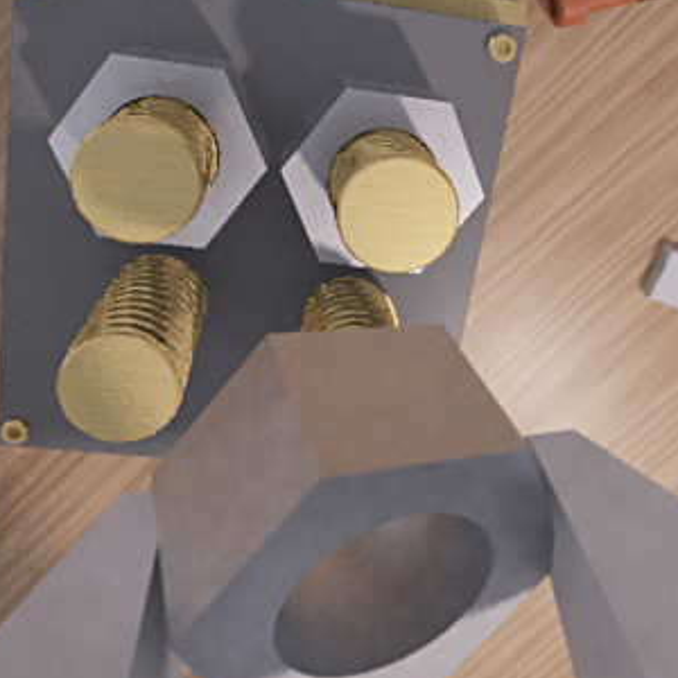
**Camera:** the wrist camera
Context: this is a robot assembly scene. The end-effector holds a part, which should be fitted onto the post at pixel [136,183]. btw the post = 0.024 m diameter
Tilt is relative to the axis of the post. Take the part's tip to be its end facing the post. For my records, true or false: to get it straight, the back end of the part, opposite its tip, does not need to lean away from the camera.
True
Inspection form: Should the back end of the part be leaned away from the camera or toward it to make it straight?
The back end should be leaned 8.1° toward the camera.
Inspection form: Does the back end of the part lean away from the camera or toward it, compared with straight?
The back end leans 8.1° away from the camera.
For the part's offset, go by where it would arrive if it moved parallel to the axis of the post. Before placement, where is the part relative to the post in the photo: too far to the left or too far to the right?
It's too far to the right.
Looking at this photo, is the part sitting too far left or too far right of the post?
It's sitting too far right.
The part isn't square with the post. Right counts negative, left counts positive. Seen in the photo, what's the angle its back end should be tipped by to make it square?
17.5°
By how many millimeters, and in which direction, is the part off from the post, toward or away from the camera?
14.8 mm away from the camera
